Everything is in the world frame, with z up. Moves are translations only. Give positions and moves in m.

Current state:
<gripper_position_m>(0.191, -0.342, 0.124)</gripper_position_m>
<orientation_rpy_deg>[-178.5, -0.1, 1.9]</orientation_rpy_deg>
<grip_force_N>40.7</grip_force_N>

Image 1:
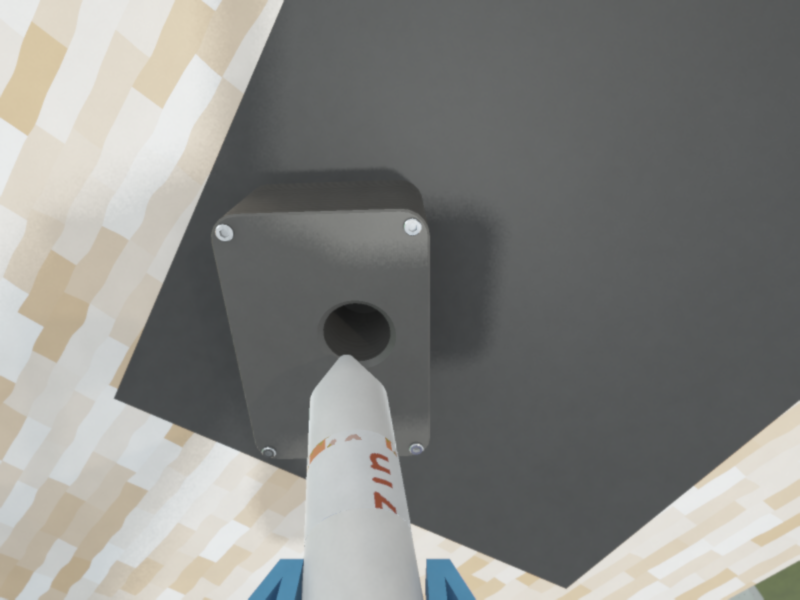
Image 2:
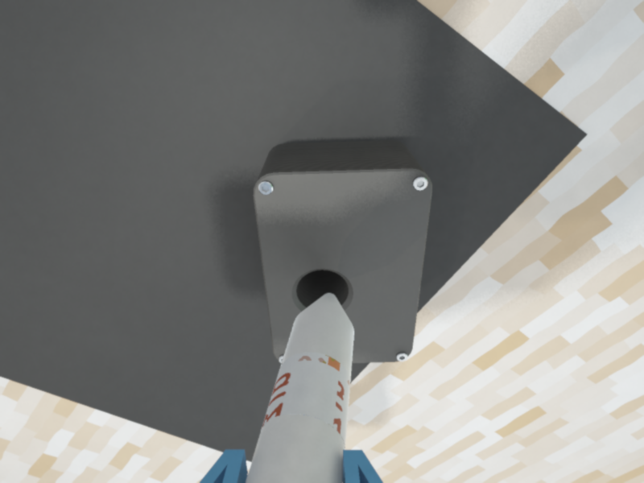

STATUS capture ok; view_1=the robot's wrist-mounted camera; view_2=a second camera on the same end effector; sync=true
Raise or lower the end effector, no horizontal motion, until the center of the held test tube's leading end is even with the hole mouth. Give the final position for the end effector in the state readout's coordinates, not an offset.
(0.191, -0.342, 0.115)
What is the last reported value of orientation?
[-178.5, -0.1, 1.9]
